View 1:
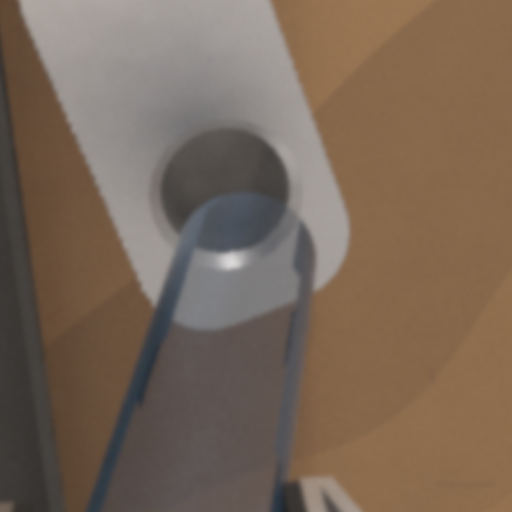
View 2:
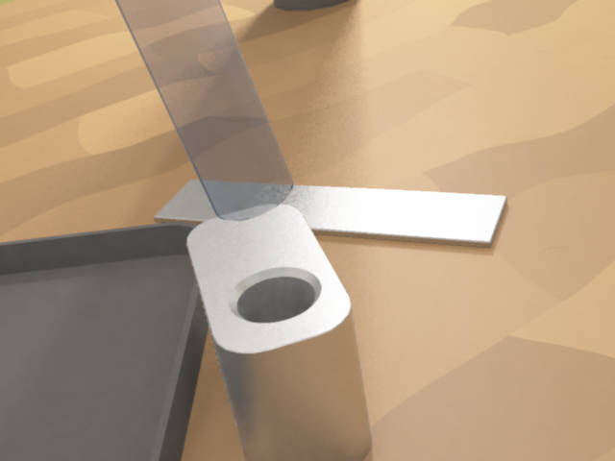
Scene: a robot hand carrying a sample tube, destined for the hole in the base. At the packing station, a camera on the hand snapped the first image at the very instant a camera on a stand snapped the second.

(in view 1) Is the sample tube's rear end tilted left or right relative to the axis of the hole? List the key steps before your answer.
Leading end at (246, 258)
50 mm back along its center line: (214, 397)
If it were straight, that would be at (288, 394)
The difference has a component of 72.1 px left
At about 7.84 px/mm, that's 72.1 / 7.84 = 9.2 mm
Its rear end leans asin(9.2 / 50) = 11° that way, so its leading end points right
Answer: Left
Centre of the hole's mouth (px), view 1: (226, 195)
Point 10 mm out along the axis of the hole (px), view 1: (232, 214)
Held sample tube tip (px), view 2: (255, 199)
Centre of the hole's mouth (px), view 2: (274, 293)
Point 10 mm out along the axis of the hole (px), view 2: (268, 263)
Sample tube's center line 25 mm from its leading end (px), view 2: (217, 113)
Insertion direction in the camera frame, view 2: [0.15, 0.85, 0.51]
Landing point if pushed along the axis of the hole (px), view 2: (275, 294)
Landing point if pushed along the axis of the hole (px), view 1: (227, 196)
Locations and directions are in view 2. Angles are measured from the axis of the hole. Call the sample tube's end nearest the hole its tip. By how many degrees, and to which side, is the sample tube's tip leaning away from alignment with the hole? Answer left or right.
11 degrees, right
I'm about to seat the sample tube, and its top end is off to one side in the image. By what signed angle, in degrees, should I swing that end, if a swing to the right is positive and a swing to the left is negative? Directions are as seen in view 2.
11°
